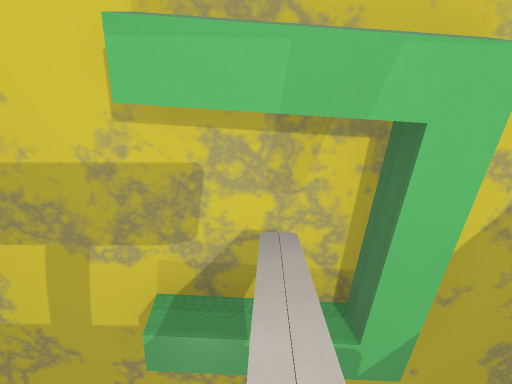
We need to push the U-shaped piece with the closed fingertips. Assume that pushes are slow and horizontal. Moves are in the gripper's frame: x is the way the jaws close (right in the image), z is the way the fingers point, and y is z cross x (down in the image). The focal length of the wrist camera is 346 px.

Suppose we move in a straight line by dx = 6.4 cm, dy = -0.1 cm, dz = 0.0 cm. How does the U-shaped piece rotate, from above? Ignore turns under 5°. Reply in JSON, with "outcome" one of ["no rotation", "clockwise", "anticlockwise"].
{"outcome": "no rotation"}

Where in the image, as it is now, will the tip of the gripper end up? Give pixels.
[445, 238]

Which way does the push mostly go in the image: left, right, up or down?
right

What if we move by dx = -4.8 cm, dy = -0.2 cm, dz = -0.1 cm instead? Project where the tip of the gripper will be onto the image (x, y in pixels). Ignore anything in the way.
[150, 231]

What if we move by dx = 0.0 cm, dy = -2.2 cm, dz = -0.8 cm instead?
[283, 199]
